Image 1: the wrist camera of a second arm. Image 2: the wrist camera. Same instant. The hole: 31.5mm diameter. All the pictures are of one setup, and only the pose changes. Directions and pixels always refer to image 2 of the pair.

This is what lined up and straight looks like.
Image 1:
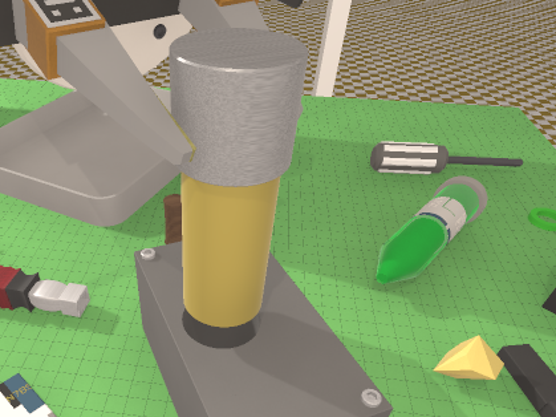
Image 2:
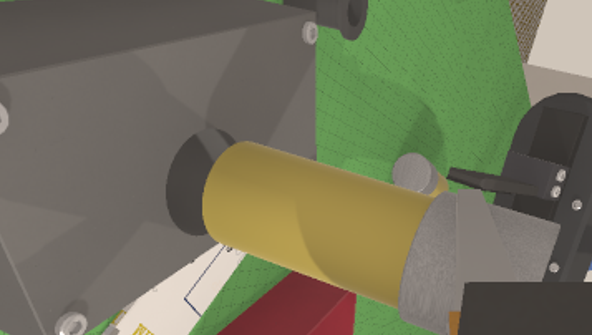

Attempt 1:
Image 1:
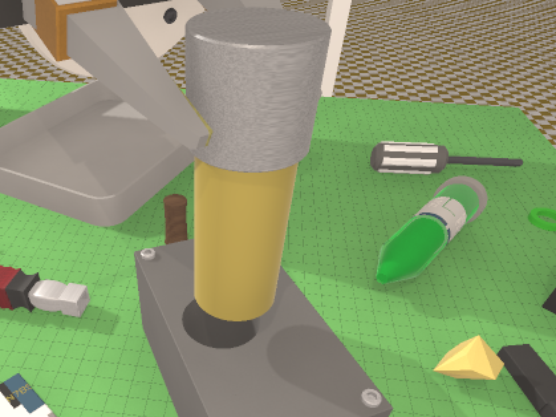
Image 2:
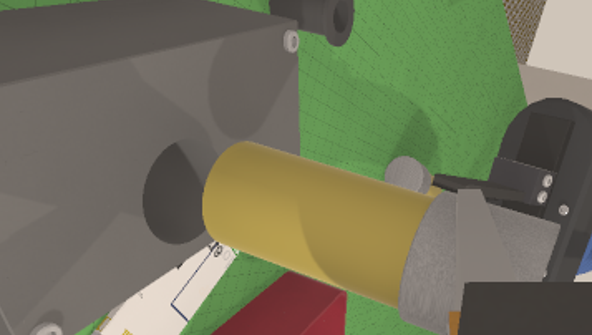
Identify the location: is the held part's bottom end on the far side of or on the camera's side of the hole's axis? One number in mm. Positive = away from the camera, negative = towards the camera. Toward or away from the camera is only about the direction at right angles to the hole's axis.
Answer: 1
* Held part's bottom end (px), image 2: (240, 194)
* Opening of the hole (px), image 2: (187, 192)
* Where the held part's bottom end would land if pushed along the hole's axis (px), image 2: (193, 178)

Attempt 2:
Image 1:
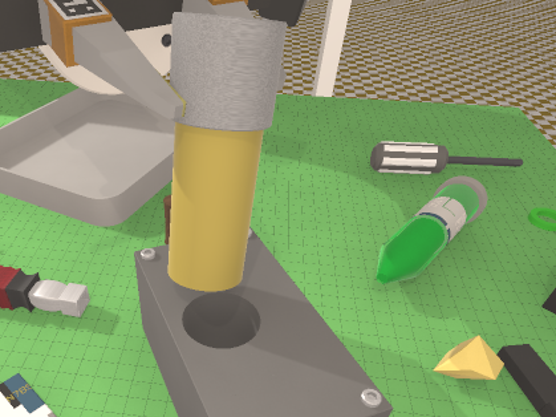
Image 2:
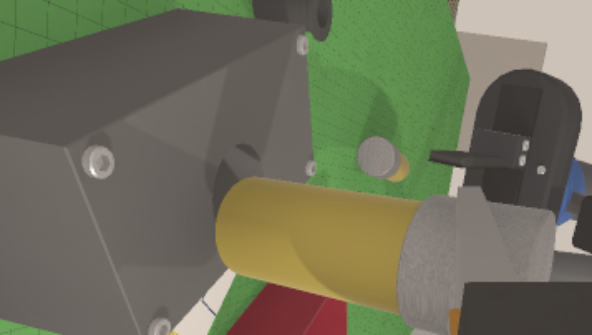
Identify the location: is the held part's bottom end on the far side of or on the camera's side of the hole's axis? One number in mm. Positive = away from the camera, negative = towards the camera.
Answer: -12
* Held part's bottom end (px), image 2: (253, 227)
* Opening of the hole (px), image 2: (240, 192)
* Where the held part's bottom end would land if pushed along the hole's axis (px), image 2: (216, 219)

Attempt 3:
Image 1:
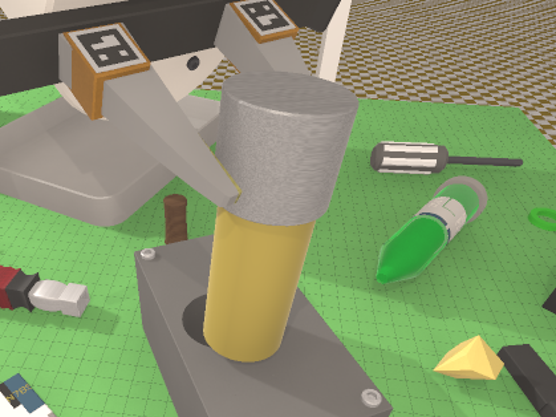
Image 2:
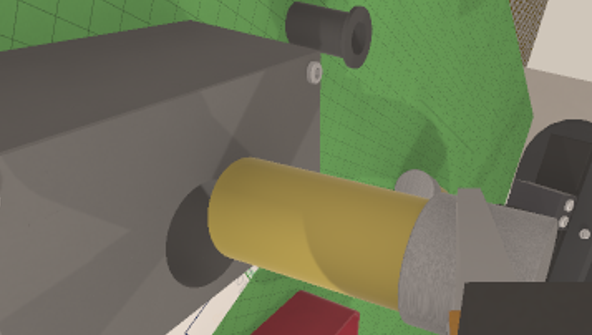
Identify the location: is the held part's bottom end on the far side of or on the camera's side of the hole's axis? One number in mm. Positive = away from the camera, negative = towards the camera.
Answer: 7
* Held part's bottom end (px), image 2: (245, 209)
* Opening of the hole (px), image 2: (209, 234)
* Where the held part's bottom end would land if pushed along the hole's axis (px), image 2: (237, 206)

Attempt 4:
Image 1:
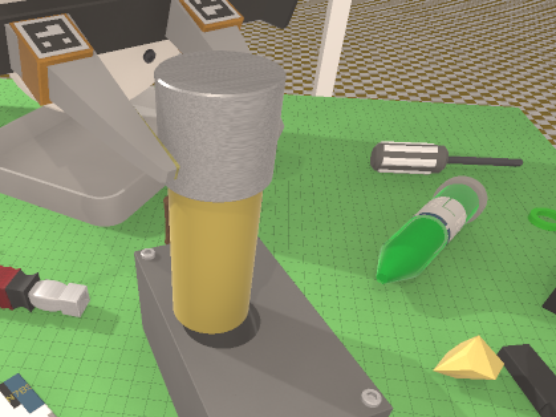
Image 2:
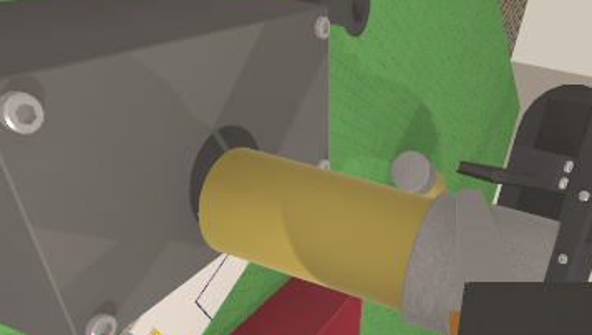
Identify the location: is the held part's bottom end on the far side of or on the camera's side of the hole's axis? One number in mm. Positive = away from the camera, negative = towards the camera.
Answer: -1
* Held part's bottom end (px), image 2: (235, 200)
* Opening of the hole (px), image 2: (229, 181)
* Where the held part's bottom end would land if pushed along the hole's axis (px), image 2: (221, 196)
